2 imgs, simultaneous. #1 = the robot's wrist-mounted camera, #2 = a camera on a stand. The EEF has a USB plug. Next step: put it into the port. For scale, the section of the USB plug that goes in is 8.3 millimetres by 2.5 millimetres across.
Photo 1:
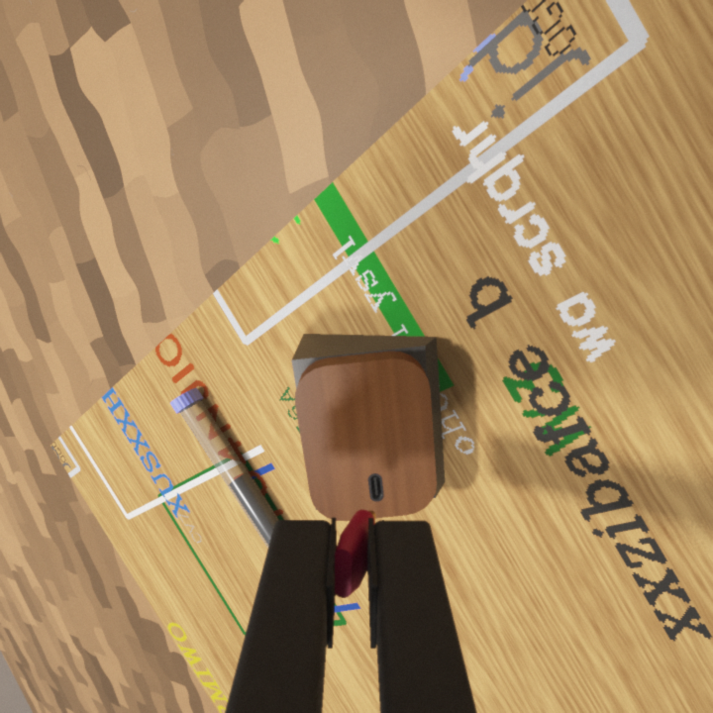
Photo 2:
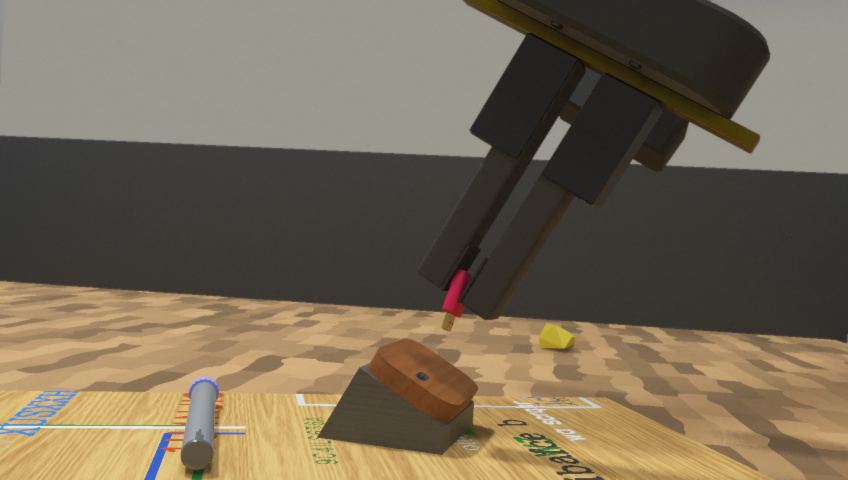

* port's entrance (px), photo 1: [376, 487]
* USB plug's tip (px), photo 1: [371, 524]
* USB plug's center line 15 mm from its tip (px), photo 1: [355, 551]
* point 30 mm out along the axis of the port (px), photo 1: [381, 554]
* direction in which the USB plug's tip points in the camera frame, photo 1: [0.28, -0.08, 0.96]
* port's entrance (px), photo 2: [422, 376]
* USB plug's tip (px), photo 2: [445, 330]
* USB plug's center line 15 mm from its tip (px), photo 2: [457, 295]
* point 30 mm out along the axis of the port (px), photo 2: [460, 314]
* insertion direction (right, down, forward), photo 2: [-0.51, 0.85, 0.14]
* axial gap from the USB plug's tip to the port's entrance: 20.9 mm
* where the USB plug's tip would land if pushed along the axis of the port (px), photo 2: [419, 372]
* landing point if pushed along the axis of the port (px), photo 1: [368, 482]

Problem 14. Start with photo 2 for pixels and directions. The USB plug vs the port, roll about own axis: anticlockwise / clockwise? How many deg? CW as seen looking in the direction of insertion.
clockwise, 6.8 deg

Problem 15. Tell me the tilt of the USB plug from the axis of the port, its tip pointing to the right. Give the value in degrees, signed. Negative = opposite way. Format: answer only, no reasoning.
+12.9

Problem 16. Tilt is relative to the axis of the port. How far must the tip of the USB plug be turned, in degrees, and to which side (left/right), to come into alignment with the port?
12.9 degrees, left

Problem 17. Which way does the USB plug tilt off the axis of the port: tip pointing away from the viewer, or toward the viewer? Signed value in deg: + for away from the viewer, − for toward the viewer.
-16.2

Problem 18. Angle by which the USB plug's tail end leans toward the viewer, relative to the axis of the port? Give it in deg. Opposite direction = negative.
-16.2

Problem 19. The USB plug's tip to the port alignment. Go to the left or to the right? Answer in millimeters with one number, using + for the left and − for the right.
-1.7

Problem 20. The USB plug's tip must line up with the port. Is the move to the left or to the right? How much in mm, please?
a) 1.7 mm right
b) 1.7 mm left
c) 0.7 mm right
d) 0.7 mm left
a

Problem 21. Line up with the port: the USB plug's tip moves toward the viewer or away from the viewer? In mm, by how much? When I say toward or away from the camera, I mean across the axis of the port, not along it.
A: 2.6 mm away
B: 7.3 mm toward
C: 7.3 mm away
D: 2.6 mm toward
D

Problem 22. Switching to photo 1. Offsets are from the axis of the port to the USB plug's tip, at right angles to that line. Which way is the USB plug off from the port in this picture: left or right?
left

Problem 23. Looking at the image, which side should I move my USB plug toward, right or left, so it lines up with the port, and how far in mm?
Right, 2.2 mm

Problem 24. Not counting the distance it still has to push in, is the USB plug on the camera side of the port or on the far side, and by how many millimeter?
On the camera side, 2.2 mm.

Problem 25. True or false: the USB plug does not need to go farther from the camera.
False
